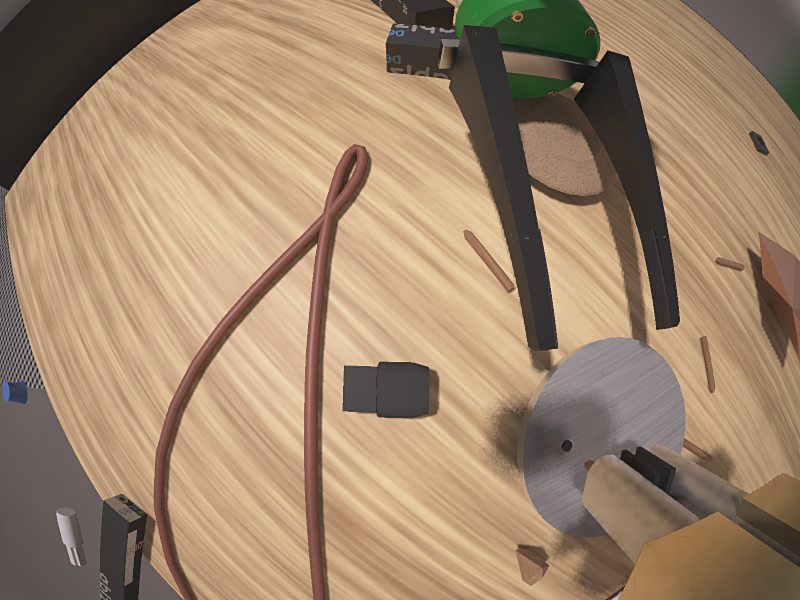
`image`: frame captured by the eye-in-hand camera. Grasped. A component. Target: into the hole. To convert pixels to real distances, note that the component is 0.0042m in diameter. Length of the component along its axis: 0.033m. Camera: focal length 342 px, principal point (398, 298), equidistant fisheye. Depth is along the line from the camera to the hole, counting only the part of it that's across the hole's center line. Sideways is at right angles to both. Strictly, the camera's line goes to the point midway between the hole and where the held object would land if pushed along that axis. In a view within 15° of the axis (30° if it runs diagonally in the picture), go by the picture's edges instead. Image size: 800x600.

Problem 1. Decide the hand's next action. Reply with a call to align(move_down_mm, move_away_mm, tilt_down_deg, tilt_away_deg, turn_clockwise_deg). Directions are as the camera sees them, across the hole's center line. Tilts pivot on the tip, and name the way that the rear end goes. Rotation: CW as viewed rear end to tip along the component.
align(-3.8, -6.1, 0, 0, 0)
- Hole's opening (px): (567, 446)
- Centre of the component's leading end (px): (586, 463)
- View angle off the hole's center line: 30°
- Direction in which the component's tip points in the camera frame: [0.01, 0.22, 0.98]
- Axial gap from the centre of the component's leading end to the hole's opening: 9.9 mm
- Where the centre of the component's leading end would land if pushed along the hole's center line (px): (574, 458)
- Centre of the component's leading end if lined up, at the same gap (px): (578, 450)
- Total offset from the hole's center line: 7.2 mm
